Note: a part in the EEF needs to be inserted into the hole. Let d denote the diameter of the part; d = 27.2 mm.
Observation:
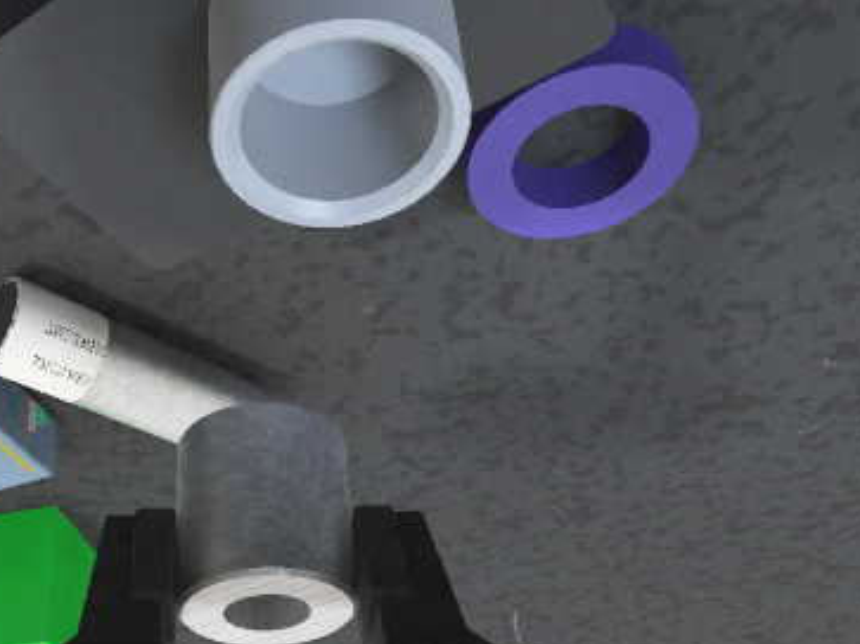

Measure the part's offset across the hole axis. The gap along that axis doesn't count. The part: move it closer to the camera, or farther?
Closer
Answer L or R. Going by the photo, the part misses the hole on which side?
L
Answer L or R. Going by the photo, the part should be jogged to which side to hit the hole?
R
